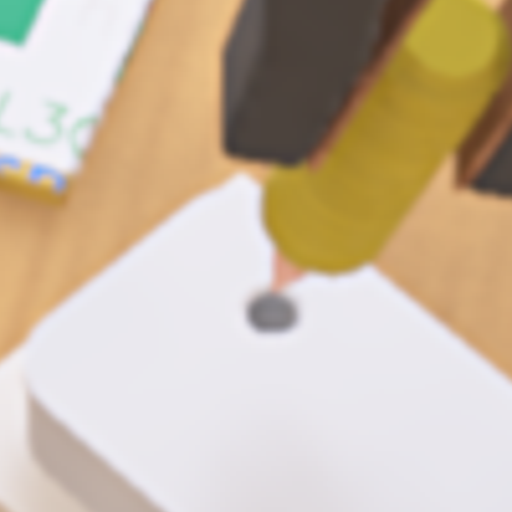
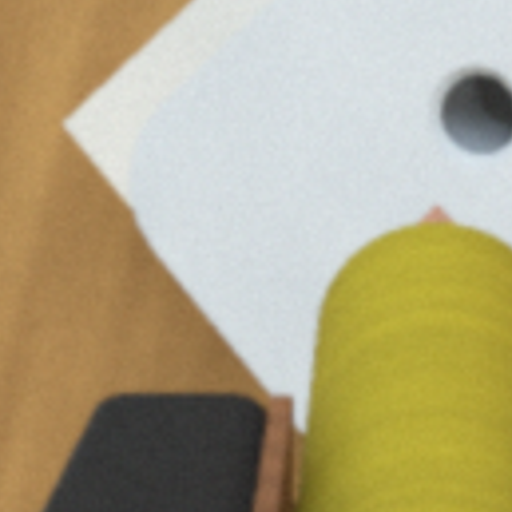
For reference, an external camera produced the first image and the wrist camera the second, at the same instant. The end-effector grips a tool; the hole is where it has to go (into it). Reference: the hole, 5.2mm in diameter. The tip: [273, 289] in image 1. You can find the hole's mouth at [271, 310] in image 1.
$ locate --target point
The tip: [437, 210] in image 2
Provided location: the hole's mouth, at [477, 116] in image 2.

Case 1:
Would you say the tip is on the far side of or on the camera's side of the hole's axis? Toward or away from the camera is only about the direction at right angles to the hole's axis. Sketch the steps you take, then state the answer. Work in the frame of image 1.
Image 1: tip at [273, 289], hole at [271, 310]
Image 2: tip at [437, 210], hole at [477, 116]
Let g be the gap along the axis, d the offset away from image 1's camera, and s the offset to the right in image 1
s ≈ 0.1 mm
In image 1 it looks 2.0 mm out along the axis: 0.57 g + 0.82 d = 2.0
In image 2 it looks 5.3 mm out along the axis: 0.32 g - 0.65 d - 0.69 s = 5.3
Solving: g = 9.0 mm, d = -3.8 mm
Answer: Camera's side

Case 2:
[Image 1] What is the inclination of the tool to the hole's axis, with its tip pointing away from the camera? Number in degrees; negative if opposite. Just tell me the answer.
9

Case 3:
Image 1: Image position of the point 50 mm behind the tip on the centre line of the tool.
[436, 49]

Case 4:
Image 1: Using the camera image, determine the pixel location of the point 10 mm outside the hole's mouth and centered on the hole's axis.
[273, 250]

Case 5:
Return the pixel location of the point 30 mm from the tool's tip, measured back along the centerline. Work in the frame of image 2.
[437, 470]

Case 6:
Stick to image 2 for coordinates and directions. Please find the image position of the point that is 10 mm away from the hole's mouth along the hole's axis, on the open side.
[435, 150]

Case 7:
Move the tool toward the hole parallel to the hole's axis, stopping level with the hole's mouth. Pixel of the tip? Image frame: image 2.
[474, 176]

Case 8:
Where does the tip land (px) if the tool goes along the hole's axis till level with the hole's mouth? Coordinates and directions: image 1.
[271, 343]

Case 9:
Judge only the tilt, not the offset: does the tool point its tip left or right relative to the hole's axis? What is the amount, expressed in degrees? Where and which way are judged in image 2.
Left, 15°

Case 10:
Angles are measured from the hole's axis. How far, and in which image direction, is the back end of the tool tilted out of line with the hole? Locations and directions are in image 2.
15° to the right
